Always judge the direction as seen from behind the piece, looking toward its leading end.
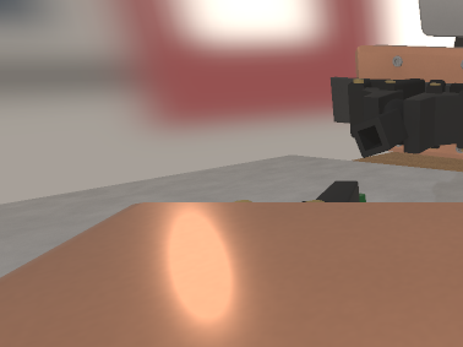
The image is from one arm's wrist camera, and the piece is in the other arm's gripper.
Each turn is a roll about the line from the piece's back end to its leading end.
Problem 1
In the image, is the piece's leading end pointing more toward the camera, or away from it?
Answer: toward
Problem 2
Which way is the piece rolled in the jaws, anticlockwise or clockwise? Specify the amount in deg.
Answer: clockwise, 22 deg
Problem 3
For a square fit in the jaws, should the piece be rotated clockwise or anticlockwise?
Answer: anticlockwise
